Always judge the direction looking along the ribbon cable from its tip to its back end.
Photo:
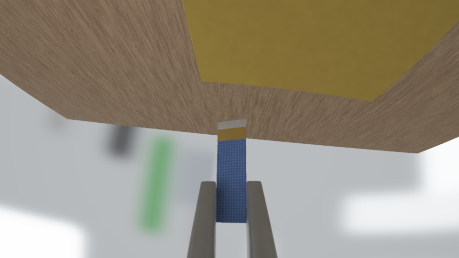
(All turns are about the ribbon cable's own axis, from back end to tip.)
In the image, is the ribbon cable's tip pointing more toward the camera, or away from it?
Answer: away
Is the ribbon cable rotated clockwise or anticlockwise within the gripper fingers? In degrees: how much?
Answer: clockwise, 20°
